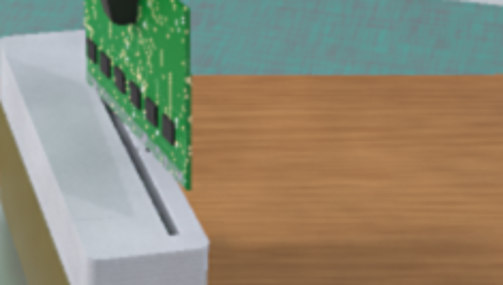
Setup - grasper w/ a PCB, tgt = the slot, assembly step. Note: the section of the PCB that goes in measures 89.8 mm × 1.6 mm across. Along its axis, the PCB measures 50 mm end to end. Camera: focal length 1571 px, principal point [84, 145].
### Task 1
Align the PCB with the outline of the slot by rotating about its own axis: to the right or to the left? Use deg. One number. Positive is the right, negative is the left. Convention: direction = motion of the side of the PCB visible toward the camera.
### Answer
-4

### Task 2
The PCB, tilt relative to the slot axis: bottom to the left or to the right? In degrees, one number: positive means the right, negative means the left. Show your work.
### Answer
Bottom at [134, 131]
30 mm back along its center line: [132, 32]
If it were straight, that would be at [137, 37]
The difference has a component of 5.3 px to the left
At about 3.58 px/mm, that's 5.3 / 3.58 = 1.5 mm
Its top leans asin(1.5 / 30) = 3° that way, so its bottom points to the right
Answer: 3

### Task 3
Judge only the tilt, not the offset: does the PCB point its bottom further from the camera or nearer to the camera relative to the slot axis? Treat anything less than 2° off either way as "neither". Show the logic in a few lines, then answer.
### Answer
If it were straight, the PCB would be seen about 61° from end-on
It's seen about 68° from end-on
Its top leans 68 - 61 = 7° further from the camera, so its bottom points nearer to the camera
Answer: nearer
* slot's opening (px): [133, 151]
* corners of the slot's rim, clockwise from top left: [93, 83], [103, 82], [180, 232], [168, 233]
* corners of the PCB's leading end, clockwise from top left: [89, 84], [93, 83], [189, 187], [183, 188]
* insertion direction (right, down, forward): [-0.01, 0.87, 0.49]
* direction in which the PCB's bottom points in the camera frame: [0.03, 0.92, 0.38]
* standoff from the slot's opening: 7.5 mm
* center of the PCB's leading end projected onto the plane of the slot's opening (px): [134, 154]
